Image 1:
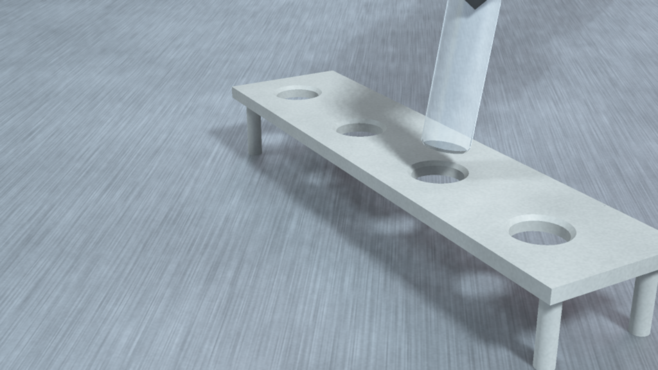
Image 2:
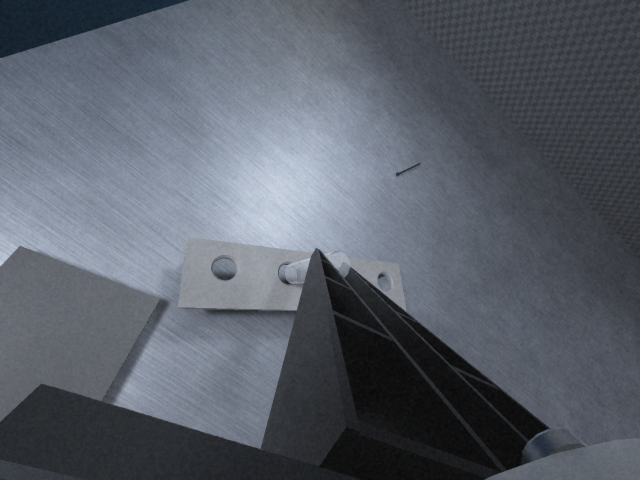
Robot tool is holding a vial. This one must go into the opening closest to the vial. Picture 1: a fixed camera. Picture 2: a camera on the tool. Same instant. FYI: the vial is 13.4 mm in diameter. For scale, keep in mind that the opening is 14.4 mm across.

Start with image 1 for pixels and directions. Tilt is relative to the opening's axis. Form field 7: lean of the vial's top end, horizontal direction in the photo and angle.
Right, 8°
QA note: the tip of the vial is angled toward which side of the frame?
Left
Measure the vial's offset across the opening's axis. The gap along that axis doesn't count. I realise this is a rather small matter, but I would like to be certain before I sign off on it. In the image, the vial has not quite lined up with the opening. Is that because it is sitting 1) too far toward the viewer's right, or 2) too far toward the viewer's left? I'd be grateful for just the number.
1
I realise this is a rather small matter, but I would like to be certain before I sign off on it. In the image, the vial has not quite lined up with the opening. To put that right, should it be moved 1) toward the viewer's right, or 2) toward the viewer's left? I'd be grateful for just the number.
2
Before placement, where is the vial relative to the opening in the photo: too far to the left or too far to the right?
It's too far to the right.
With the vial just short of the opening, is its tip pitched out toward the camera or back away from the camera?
Out toward the camera
